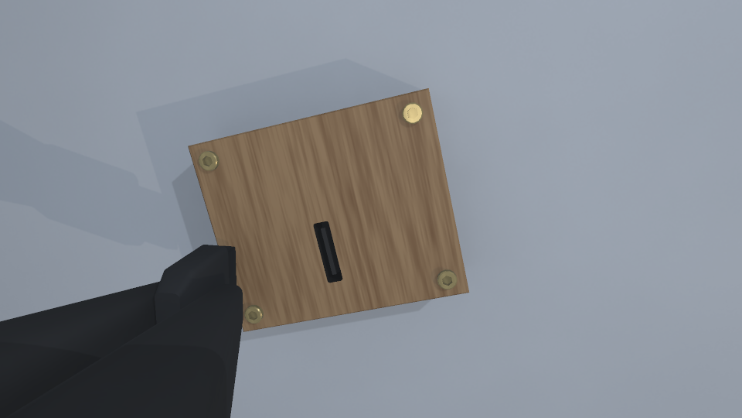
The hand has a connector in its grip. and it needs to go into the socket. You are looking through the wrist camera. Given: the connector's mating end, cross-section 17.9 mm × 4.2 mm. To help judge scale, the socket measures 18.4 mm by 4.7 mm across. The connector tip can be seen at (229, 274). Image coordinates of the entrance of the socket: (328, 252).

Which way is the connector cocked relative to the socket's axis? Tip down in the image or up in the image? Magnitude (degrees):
1.8 degrees up
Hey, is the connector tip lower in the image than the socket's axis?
yes
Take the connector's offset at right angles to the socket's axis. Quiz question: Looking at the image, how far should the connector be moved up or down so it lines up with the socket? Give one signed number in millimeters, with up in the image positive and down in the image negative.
+7 mm
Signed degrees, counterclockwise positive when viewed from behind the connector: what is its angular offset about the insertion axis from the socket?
-15.7
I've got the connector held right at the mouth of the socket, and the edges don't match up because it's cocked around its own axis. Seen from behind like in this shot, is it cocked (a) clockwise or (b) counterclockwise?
a
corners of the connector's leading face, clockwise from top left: (221, 245), (235, 246), (237, 302), (224, 301)
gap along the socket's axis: 2 mm
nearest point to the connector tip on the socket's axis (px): (327, 254)
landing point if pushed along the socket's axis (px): (231, 272)
